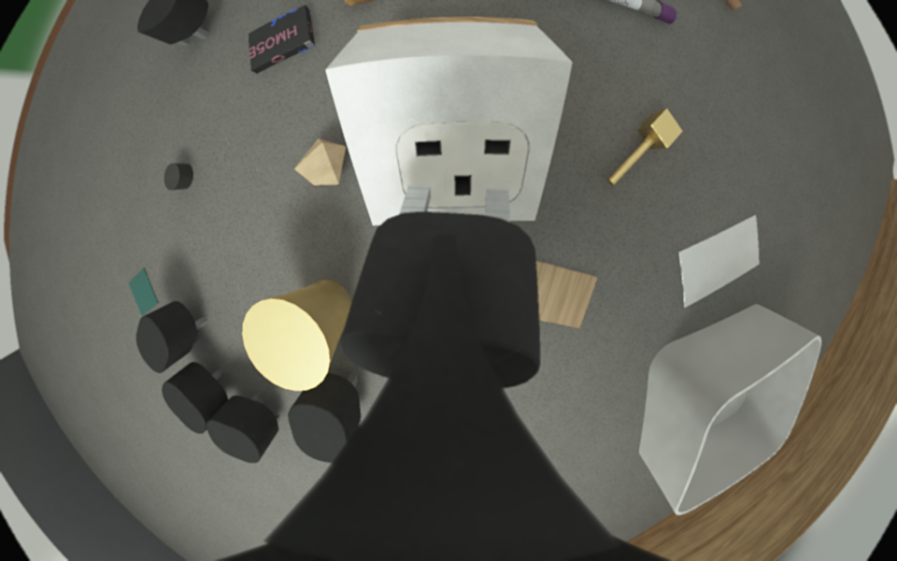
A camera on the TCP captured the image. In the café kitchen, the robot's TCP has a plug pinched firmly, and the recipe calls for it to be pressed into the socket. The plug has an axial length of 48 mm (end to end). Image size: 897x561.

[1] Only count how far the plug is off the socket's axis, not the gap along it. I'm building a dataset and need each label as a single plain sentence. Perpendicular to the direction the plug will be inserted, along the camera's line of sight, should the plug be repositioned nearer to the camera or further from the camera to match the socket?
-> It should be repositioned nearer to the camera.

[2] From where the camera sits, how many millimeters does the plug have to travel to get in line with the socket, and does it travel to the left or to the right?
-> 2 mm, to the right

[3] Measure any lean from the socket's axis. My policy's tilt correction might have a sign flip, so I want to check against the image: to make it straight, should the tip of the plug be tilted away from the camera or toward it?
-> The tip should be tilted toward the camera.

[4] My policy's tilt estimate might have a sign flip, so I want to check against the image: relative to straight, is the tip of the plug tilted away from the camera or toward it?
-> The tip is tilted away from the camera.

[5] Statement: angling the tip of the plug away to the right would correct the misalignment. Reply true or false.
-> false

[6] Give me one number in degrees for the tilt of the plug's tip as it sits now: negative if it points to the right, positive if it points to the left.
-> -7°

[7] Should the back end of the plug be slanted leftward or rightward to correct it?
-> It should be slanted rightward.
